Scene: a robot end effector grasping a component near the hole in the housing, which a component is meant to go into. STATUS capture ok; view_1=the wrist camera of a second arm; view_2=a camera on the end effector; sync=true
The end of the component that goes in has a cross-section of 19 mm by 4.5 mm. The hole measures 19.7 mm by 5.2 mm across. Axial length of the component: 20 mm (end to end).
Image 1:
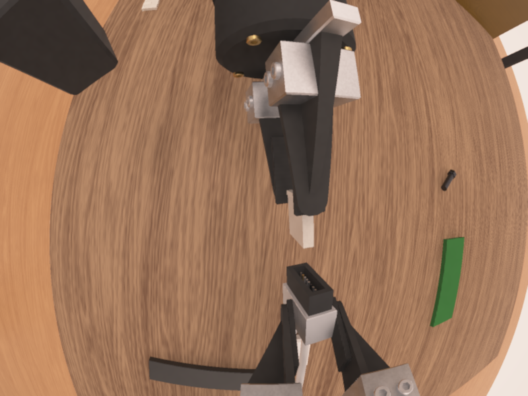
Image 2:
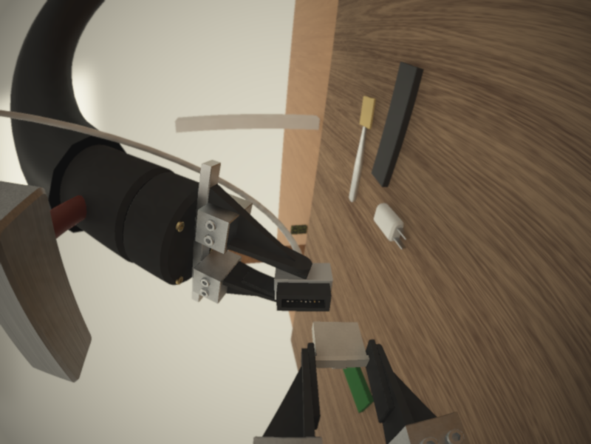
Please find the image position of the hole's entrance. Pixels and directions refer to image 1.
(308, 277)
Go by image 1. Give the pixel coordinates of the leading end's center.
(300, 240)
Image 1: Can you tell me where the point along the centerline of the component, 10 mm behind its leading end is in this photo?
(300, 217)
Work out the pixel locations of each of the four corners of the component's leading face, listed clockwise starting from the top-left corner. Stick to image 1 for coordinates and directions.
(289, 233), (299, 232), (314, 247), (303, 249)
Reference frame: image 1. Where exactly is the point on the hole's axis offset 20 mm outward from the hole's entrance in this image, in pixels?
(308, 230)
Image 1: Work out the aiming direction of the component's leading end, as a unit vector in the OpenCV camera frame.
[0.07, 0.98, 0.18]
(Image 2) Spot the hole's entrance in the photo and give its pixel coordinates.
(303, 303)
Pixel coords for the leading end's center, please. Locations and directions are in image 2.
(334, 325)
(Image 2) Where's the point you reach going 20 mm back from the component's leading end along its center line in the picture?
(341, 363)
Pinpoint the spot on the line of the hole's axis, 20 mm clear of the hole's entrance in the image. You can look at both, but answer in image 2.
(304, 337)
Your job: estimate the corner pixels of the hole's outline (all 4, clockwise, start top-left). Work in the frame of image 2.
(281, 298), (326, 299), (325, 308), (281, 307)
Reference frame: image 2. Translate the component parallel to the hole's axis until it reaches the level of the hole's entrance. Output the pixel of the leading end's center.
(332, 307)
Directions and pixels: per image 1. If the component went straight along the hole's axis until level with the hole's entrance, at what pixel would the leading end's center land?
(301, 262)
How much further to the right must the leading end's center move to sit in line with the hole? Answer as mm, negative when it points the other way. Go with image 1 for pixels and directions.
3
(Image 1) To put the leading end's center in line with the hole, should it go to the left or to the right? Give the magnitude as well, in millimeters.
right, 3 mm
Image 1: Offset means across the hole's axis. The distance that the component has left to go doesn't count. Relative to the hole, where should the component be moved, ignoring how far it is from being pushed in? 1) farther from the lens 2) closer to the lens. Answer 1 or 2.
2
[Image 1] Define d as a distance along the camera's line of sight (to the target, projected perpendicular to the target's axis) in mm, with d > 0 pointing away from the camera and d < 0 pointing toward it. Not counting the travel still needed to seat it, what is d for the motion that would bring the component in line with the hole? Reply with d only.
-13
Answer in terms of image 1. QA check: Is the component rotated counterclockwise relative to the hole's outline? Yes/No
No
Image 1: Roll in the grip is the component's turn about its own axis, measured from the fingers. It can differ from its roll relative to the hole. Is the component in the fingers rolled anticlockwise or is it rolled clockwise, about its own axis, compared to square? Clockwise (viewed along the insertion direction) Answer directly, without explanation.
clockwise
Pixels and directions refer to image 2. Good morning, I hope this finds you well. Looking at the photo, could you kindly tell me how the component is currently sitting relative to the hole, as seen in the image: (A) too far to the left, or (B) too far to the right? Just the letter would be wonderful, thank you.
B
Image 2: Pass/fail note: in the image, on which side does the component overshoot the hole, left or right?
Right
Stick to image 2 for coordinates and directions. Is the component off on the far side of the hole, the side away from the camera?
Yes
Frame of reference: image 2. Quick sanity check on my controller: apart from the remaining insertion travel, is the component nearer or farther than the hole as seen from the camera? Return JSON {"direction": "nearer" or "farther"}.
{"direction": "farther"}
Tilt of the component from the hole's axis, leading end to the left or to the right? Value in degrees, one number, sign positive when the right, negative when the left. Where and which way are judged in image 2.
-2
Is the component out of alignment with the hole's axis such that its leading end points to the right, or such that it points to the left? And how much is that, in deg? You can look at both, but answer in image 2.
left, 2 degrees
